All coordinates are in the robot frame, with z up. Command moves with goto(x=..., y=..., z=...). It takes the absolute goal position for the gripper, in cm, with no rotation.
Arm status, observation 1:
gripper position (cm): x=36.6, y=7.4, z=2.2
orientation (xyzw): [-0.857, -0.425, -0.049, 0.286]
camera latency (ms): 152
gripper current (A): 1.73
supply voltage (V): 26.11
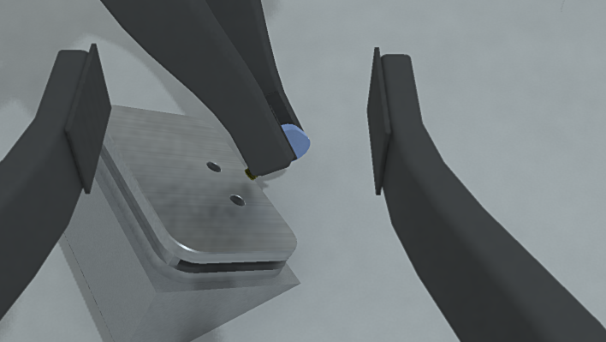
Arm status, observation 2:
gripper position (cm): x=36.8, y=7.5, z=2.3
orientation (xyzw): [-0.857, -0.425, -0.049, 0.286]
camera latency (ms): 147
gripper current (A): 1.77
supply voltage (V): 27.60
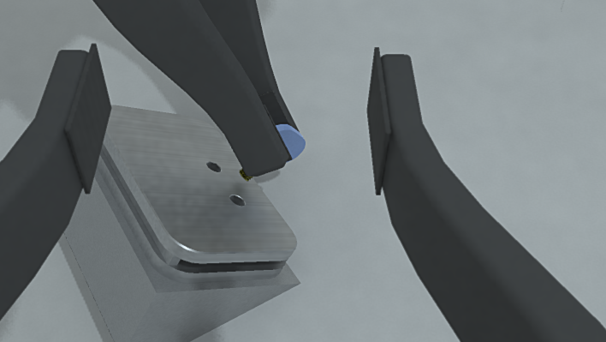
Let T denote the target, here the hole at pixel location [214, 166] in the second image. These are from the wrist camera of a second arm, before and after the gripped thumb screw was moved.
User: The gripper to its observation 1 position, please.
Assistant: goto(x=36.6, y=7.4, z=2.2)
